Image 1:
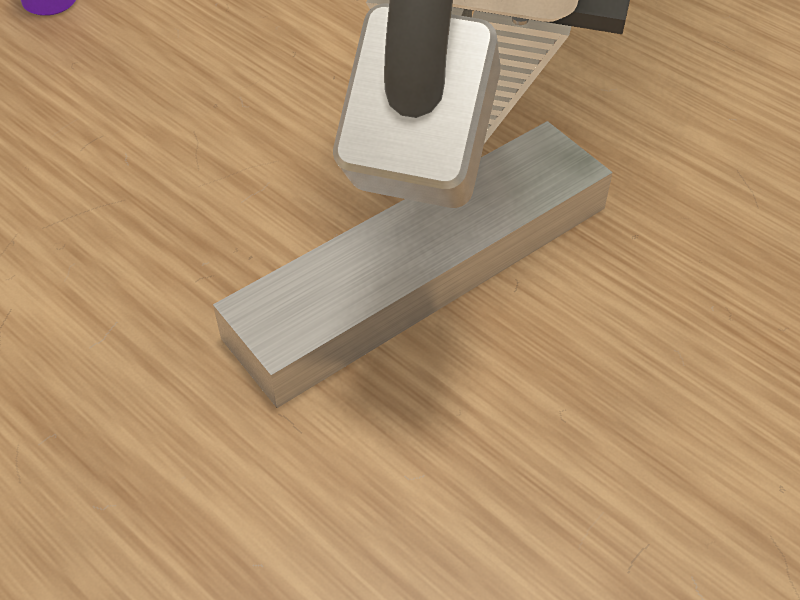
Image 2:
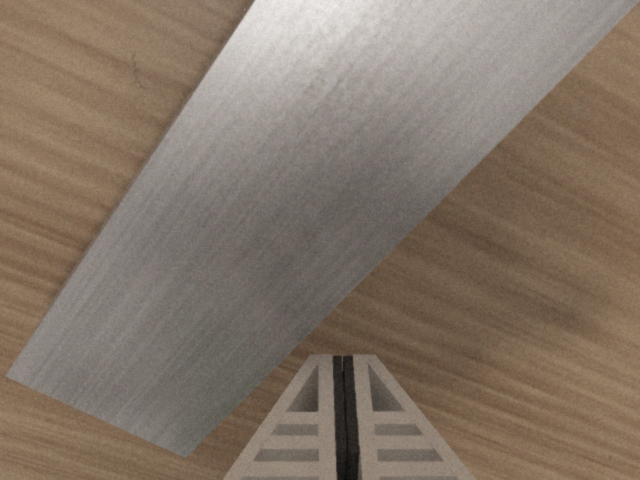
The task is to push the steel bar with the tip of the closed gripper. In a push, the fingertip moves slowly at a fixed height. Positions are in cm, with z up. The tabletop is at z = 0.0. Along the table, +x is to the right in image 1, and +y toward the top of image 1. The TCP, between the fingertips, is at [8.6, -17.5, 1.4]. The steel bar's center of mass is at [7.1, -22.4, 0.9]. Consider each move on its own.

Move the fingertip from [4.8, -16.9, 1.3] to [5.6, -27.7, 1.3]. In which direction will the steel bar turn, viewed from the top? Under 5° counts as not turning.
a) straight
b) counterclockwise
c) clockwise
b

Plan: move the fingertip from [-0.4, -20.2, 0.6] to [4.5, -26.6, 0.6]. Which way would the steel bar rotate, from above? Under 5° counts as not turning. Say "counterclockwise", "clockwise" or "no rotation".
counterclockwise

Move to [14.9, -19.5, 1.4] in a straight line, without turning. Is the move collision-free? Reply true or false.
false
